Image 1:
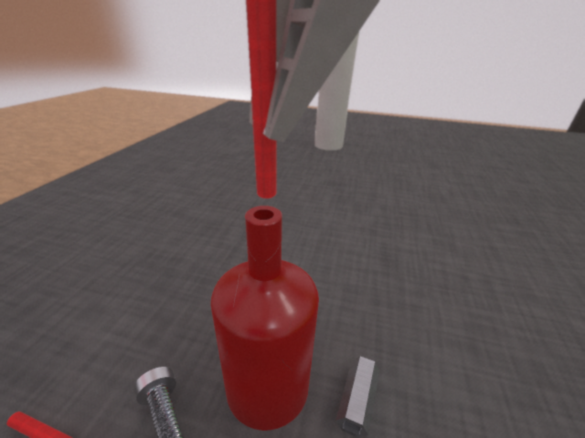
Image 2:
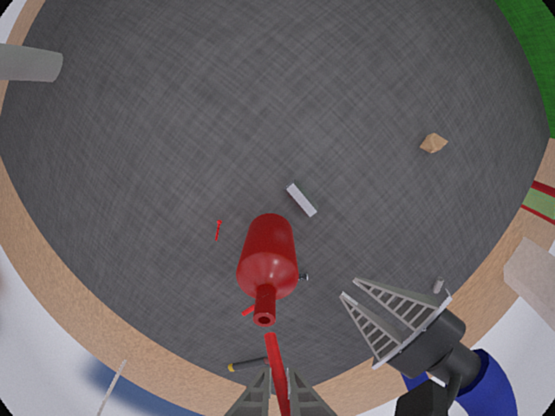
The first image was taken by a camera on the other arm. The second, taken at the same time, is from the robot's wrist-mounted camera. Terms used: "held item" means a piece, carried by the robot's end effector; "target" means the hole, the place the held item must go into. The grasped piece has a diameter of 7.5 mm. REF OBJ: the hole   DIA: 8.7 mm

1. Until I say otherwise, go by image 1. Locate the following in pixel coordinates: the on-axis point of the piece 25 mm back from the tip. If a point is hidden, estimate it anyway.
(264, 132)

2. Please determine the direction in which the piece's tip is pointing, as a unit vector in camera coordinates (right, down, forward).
[-0.04, 0.69, 0.72]

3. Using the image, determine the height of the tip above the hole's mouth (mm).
12.6

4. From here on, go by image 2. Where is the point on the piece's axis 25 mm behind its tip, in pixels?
(277, 369)

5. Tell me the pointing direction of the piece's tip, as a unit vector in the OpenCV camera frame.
[-0.19, -0.41, 0.89]

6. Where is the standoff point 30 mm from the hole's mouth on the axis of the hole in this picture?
(261, 357)

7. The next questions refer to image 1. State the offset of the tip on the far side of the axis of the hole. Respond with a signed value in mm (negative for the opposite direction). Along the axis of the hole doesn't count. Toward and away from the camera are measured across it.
-4.0

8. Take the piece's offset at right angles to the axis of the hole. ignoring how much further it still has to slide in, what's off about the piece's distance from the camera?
it's too close

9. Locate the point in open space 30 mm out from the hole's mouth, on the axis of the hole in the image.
(262, 144)

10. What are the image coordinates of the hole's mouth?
(263, 214)

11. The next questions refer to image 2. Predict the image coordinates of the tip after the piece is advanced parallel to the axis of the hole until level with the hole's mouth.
(270, 320)

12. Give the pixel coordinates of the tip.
(269, 335)

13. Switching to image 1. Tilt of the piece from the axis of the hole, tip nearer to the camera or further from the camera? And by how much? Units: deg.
12° further

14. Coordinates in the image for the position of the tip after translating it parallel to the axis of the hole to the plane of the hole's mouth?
(267, 219)

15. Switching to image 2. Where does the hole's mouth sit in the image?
(264, 320)

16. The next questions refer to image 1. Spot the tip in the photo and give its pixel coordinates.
(266, 192)

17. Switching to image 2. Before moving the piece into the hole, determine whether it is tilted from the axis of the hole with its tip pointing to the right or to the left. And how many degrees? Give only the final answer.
11° left
